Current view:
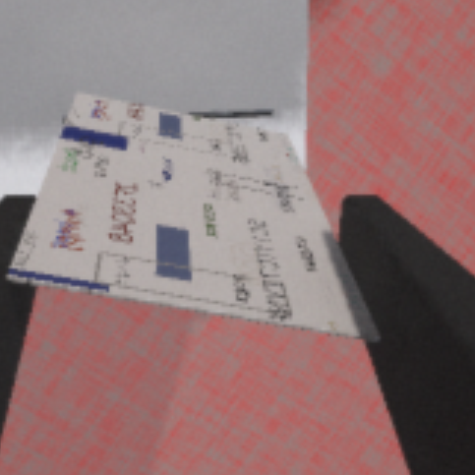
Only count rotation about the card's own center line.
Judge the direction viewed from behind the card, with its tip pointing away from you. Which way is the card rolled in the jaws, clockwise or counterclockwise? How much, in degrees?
12° clockwise
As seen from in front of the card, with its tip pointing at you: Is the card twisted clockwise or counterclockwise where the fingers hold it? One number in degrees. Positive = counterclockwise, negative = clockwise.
+12
